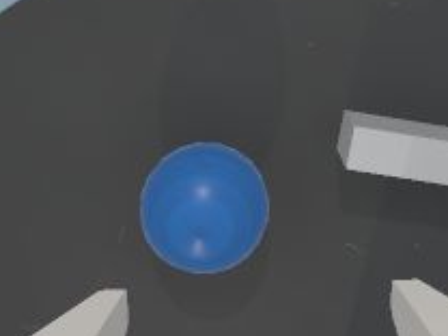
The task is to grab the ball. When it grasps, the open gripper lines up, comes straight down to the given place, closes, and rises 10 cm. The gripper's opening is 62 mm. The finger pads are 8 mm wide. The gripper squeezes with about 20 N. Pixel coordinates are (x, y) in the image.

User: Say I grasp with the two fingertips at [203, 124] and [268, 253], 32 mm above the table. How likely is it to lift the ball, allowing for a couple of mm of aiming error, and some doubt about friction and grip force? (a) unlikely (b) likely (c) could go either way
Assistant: c
